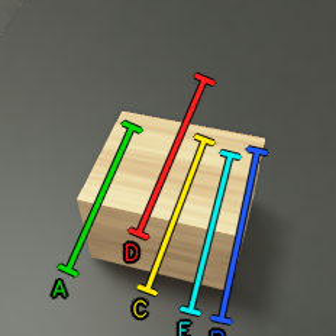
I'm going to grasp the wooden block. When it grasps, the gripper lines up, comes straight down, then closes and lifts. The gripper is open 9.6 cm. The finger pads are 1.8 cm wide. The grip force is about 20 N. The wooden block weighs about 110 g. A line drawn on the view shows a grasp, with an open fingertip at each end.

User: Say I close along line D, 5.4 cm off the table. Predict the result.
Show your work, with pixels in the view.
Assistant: Open fingertips: (138, 233) and (204, 79)
Way in: clear.
Between the pads: nothing. They close 0.9 cm short of it.
Answer: The fingers miss it, and close on air.
